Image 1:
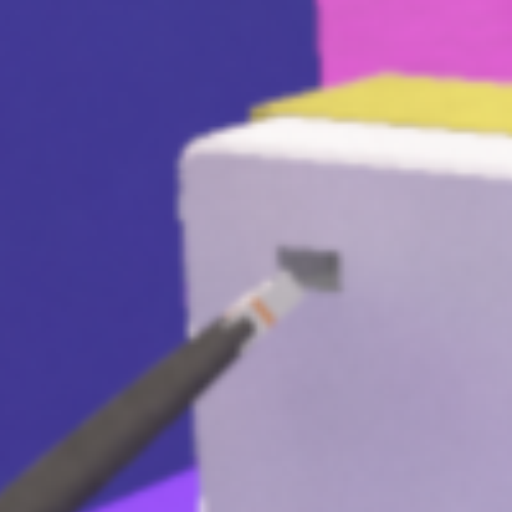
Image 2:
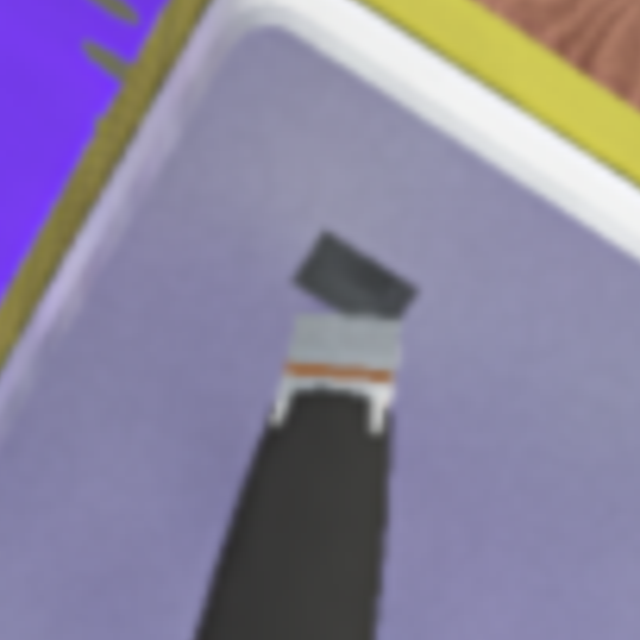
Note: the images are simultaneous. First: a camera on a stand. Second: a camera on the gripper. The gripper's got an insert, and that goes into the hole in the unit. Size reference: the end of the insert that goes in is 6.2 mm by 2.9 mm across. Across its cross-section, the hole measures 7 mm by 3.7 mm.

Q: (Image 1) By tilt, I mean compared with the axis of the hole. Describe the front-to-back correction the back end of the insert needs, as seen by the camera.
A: Leaning toward the camera
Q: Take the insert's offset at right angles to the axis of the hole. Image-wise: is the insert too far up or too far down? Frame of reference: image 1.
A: Too far down
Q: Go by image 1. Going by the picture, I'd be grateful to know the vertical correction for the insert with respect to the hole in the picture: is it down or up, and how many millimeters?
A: Up, 1.3 mm
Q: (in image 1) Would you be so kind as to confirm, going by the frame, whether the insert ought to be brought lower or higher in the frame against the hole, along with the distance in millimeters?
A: Higher, 1.3 mm
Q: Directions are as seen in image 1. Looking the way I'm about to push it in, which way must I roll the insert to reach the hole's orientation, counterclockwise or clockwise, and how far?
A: Clockwise, 30°.
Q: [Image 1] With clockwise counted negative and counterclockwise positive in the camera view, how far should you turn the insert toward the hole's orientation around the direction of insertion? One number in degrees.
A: -30°
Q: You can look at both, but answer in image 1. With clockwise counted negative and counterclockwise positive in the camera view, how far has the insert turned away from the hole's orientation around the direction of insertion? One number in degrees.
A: +30°
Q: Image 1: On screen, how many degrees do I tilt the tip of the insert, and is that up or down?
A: 17°, down
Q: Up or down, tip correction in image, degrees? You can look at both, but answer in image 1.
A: Down 17°
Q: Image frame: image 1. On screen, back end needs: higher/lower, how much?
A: Higher, 17°
